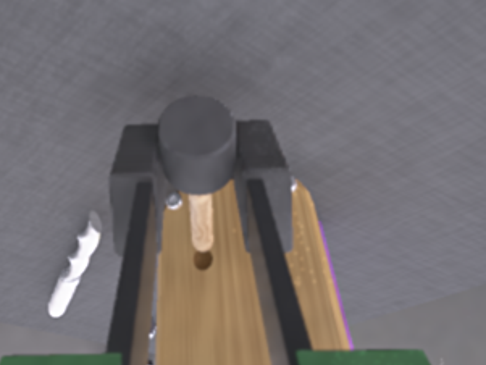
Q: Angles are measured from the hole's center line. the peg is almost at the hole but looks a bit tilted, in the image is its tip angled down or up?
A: its tip is angled down.
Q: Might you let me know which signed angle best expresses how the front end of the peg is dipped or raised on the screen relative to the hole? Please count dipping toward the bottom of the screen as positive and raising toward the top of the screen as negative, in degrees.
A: +5°
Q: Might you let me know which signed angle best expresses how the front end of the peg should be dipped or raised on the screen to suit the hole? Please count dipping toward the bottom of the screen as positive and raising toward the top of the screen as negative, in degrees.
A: -5°
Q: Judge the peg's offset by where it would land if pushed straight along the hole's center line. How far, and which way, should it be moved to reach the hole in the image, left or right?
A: 2.5 mm left
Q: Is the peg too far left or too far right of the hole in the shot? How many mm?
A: Right, 2.5 mm
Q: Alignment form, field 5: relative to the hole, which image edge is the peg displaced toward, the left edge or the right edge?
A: Right edge
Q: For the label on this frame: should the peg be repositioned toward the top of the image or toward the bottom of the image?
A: Bottom
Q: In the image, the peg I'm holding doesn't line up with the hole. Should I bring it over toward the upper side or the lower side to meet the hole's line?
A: lower
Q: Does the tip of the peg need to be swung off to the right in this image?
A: Yes.
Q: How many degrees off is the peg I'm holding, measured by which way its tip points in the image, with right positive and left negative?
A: -14°
